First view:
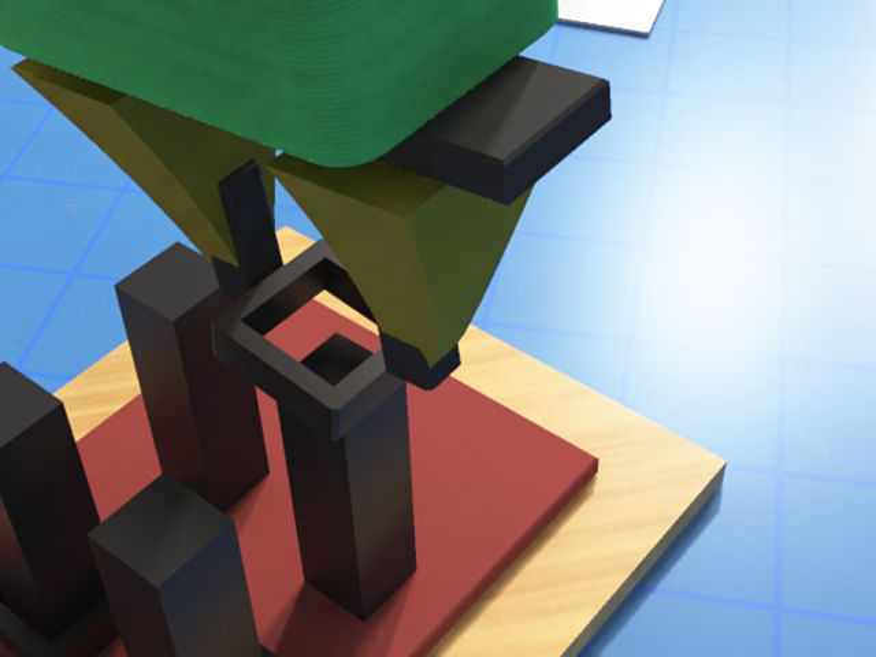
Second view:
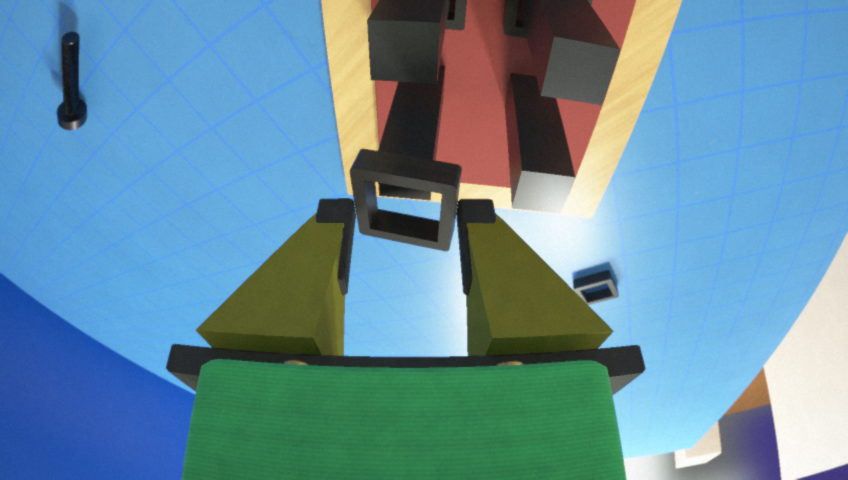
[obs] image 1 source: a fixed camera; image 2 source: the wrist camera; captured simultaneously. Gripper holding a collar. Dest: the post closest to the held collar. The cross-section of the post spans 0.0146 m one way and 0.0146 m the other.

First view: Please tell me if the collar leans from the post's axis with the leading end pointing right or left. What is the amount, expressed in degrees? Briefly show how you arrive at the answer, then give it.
Leading end at [328, 351]
10 mm back along its center line: [329, 307]
If it were straight, that would be at [322, 304]
The difference has a component of 6.7 px right
At about 6.74 px/mm, that's 6.7 / 6.74 = 1.0 mm
Its back end leans asin(1.0 / 10) = 6° that way, so its leading end points left
=> Left, 6°

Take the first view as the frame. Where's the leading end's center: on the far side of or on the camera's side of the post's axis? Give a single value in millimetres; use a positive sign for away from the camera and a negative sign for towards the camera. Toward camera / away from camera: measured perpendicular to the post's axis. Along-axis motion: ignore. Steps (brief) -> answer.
The first view: leading end at [328, 351], post at [339, 376]
The second view: leading end at [410, 191], post at [404, 179]
Let g be the gap along the axis, d the offset away from the first view's camera, and s the offset to the right in the first view
s ≈ -1.3 mm
In the first view it looks 4.0 mm out along the axis: 0.7 g + 0.71 d = 4.0
In the second view it looks 2.0 mm across the axis (right is positive): 0.82 d - 0.57 s = 2.0
Solving: g = 4.2 mm, d = 1.5 mm
=> 1.5

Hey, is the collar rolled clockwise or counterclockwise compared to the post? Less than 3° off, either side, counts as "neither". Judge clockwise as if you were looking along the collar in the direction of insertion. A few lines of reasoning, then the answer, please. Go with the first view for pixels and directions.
Across its leading end, its midline runs from [268, 310] to [390, 395]
Matched to the post, that would run from [268, 310] to [390, 395]
So it's rolled about 0°
=> neither

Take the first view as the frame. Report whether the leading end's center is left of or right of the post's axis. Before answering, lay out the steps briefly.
Leading end at [328, 351], post at [339, 376]
Gap along the axis ≈ 4.2 mm
Pushed straight on, it lands at [330, 370]
Its miss has a component of 8.7 px left
Scale that way ≈ 6.43 px/mm
Offset = 8.7 / 6.43 = 1.4 mm
=> Left

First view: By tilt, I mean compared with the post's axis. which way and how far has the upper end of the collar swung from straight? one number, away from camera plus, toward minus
-5°

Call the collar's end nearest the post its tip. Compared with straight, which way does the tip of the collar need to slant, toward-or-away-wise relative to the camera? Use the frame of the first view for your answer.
Toward the camera

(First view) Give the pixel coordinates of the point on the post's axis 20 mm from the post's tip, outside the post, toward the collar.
[329, 280]

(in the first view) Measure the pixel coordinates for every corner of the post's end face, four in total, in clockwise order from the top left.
[273, 382], [336, 331], [405, 370], [343, 425]

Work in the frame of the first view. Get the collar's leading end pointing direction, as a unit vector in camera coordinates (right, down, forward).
[-0.08, 0.67, 0.74]

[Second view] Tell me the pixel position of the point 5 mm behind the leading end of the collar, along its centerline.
[405, 205]

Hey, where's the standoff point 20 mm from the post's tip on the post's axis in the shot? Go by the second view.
[393, 238]

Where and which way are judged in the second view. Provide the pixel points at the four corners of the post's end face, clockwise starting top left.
[376, 157], [432, 161], [430, 200], [379, 196]

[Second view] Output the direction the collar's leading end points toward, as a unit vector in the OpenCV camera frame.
[0.23, -0.78, 0.58]

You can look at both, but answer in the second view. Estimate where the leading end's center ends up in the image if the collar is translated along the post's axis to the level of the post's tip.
[412, 180]
